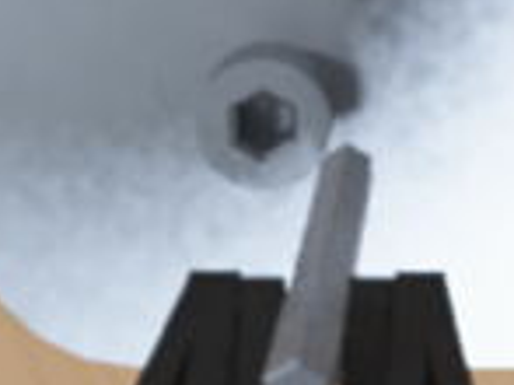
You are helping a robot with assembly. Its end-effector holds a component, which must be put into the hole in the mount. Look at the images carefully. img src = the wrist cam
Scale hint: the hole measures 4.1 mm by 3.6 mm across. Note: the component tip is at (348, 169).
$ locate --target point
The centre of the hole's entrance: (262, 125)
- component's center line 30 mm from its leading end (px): (308, 350)
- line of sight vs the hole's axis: 18°
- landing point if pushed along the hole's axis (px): (349, 163)
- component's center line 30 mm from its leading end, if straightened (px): (308, 360)

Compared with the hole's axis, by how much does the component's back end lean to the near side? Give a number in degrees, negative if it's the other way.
1

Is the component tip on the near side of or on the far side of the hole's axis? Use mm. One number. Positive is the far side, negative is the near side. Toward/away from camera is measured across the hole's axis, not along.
0.8

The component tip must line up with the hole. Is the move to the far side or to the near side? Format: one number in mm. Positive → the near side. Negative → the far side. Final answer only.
0.8
